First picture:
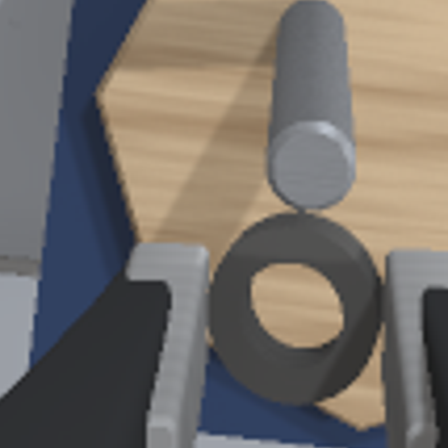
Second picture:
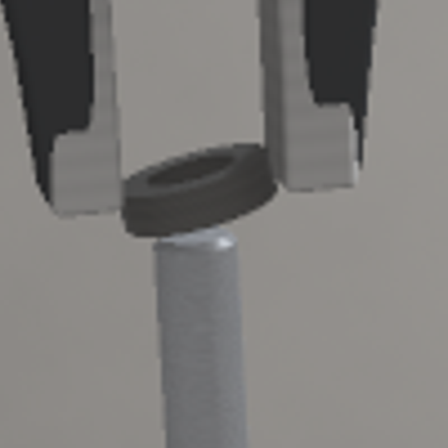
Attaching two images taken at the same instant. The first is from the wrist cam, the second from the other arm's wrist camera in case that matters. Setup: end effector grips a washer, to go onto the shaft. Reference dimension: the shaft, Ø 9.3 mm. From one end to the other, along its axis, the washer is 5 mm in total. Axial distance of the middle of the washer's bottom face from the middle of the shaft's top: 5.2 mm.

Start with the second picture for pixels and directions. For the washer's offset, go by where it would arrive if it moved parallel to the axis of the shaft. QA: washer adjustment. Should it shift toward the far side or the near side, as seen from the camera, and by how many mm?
Far side, 11 mm

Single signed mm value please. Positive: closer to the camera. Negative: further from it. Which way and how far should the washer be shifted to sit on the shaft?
-11

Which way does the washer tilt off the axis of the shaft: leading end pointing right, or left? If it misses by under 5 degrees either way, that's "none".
Right

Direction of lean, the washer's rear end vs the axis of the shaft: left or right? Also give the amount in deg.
11 degrees left

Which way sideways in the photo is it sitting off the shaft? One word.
right
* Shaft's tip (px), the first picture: (311, 169)
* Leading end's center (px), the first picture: (301, 296)
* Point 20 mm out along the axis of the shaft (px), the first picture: (310, 247)
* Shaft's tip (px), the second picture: (194, 234)
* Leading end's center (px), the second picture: (201, 211)
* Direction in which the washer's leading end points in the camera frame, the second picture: [0.30, 0.92, 0.26]
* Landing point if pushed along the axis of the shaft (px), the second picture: (204, 258)
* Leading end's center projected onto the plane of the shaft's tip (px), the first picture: (301, 274)

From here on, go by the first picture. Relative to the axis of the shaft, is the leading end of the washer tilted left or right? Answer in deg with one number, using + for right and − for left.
11
